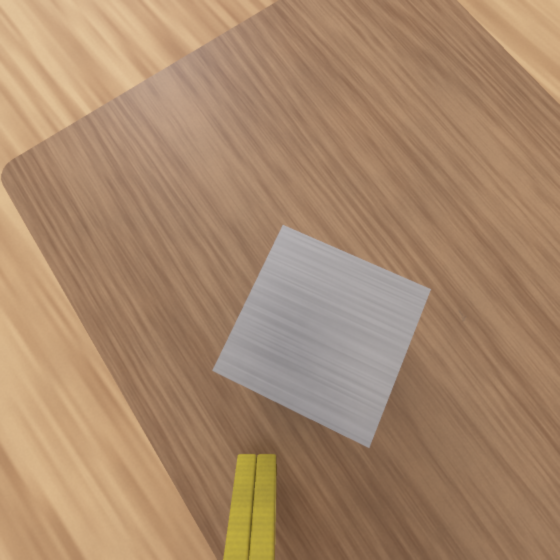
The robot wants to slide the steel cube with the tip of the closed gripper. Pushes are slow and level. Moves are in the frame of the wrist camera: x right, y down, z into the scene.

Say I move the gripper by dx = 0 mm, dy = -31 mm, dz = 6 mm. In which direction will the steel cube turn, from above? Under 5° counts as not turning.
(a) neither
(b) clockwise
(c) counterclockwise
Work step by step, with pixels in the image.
The push goes from [257, 461] to [259, 359].
In the image, it goes mostly up.
The center of mass is at [316, 331]. Projected to the push's height, it's at [312, 332].
The push's line passes left of the center of mass.
Pushing up, left of the center of mass, turns it clockwise.
Answer: b

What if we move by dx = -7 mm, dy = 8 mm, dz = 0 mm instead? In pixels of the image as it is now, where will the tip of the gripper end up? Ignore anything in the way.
[236, 485]

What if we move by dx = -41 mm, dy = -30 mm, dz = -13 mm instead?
[107, 381]
